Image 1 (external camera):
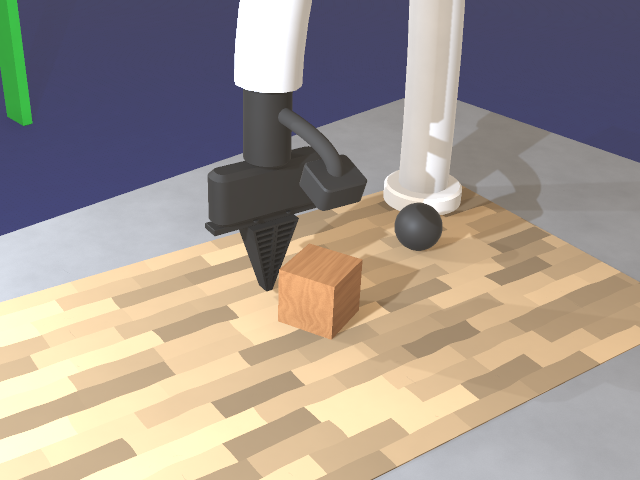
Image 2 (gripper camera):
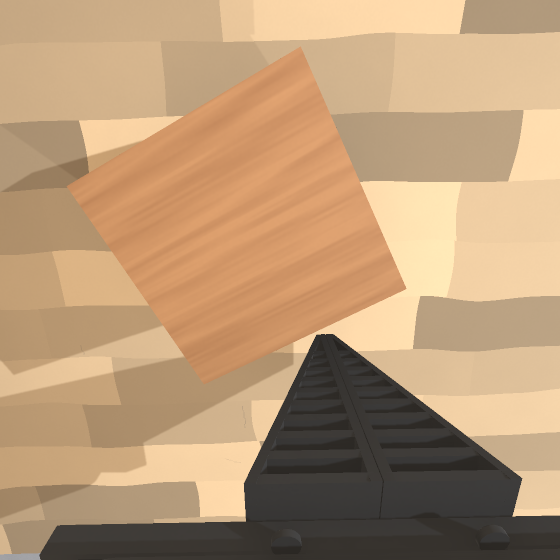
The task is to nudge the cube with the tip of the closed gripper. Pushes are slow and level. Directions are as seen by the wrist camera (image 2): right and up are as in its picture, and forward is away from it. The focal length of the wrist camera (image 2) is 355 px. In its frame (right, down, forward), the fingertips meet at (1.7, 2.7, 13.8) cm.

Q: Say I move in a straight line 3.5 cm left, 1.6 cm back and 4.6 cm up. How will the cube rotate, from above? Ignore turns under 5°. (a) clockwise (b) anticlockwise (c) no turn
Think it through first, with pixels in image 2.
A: The push goes from (324, 349) to (227, 224).
In image 2, it goes mostly up.
The center of mass is at (252, 220). Projected to the push's height, it's at (256, 212).
The push's line passes left of the center of mass.
Pushing up, left of the center of mass, turns it clockwise.
Answer: a
